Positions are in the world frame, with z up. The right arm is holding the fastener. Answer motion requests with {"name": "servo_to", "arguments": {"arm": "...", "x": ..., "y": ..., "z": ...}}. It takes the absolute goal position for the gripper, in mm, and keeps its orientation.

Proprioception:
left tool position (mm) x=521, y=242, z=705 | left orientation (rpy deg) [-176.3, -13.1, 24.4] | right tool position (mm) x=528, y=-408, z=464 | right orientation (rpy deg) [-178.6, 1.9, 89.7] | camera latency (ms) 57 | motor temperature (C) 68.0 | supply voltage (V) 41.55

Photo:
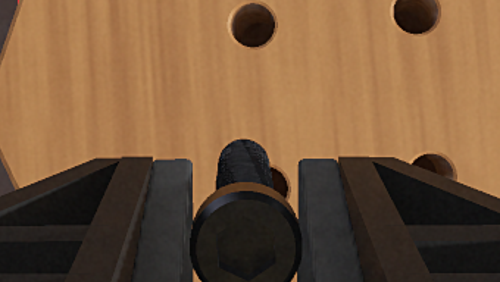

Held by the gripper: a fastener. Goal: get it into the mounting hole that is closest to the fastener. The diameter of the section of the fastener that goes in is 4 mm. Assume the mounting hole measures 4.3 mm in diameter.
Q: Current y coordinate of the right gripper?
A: -408 mm
